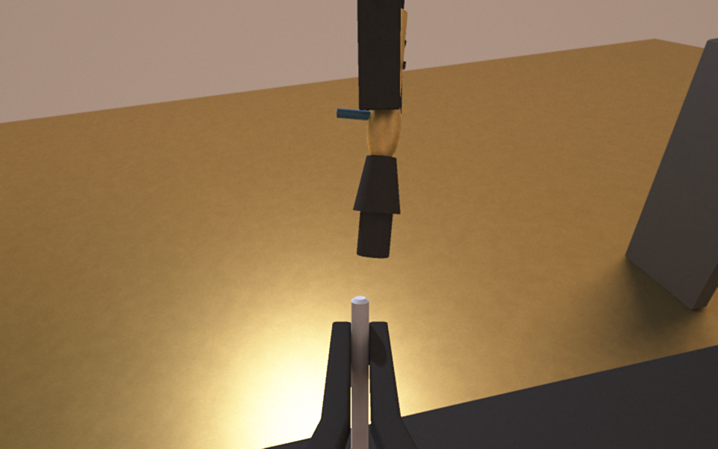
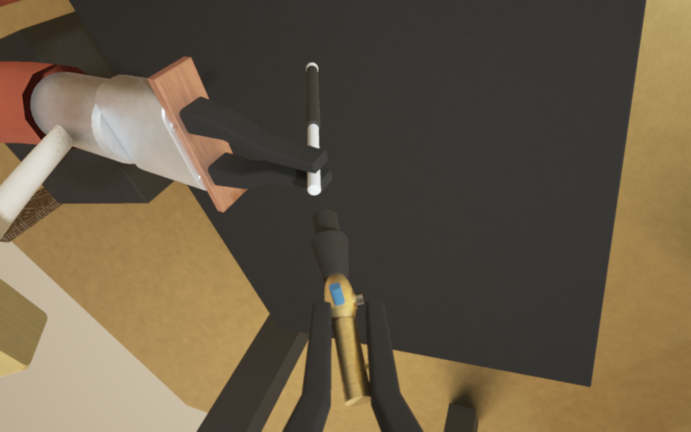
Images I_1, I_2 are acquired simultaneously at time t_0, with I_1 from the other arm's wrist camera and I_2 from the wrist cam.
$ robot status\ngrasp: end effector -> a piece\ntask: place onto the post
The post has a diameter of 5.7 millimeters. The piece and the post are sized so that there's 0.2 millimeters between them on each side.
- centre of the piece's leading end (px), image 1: (372, 255)
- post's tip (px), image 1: (360, 297)
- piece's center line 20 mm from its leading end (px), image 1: (378, 192)
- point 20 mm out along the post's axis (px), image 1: (360, 234)
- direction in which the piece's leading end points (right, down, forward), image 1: [-0.08, 0.99, 0.06]
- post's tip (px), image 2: (314, 191)
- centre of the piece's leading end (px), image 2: (324, 217)
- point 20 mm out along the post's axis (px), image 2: (314, 224)
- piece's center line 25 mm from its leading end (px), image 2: (333, 265)
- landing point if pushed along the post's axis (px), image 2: (323, 197)
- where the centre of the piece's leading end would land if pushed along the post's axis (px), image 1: (372, 294)
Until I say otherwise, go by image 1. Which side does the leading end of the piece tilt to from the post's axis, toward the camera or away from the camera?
toward
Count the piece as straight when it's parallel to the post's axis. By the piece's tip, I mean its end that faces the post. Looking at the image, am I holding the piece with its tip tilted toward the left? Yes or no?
Yes
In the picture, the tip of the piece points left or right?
left
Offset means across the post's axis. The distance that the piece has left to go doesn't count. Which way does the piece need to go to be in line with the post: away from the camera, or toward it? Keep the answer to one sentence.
It needs to go toward the camera.
